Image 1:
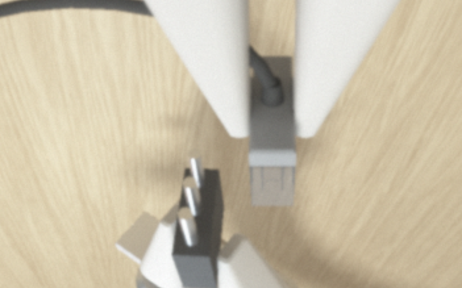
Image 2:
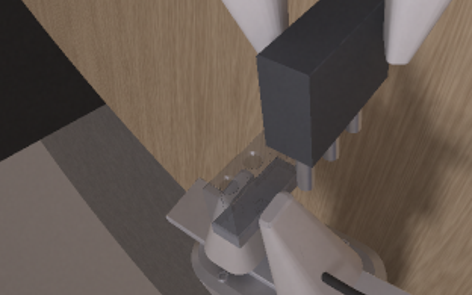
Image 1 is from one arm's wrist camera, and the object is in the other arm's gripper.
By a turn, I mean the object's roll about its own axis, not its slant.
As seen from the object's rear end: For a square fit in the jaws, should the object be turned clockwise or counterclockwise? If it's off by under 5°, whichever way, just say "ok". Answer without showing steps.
Counterclockwise
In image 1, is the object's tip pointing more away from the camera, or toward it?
Toward
